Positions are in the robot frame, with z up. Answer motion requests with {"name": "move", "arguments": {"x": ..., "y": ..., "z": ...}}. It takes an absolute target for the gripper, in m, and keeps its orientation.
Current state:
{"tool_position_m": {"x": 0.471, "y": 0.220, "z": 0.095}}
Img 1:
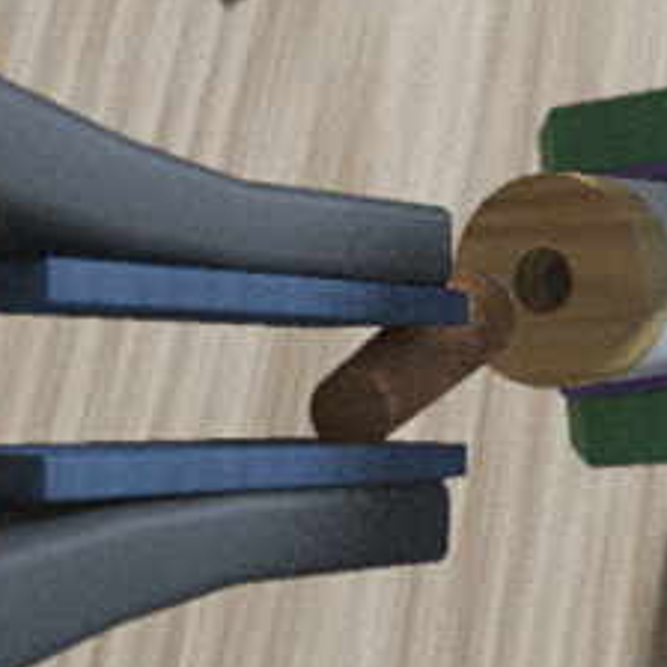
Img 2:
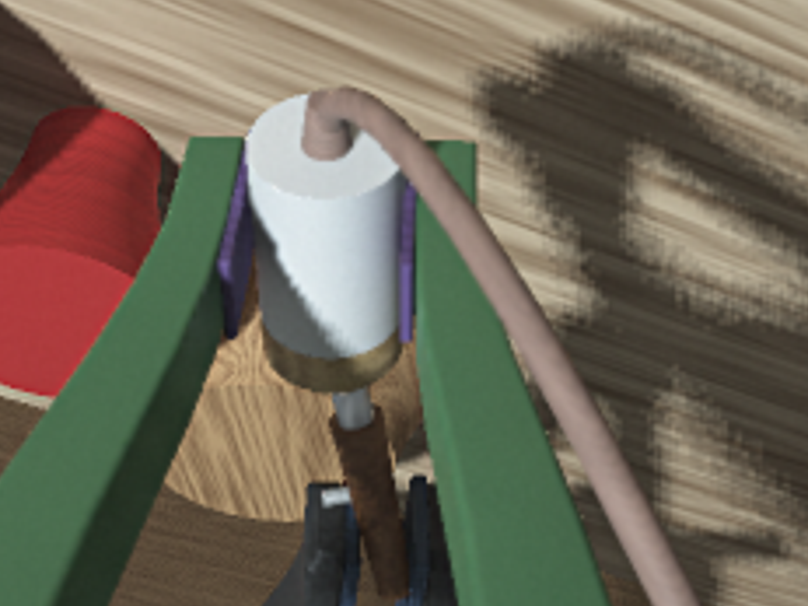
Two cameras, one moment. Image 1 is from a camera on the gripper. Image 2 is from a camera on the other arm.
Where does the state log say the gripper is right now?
{"x": 0.471, "y": 0.220, "z": 0.095}
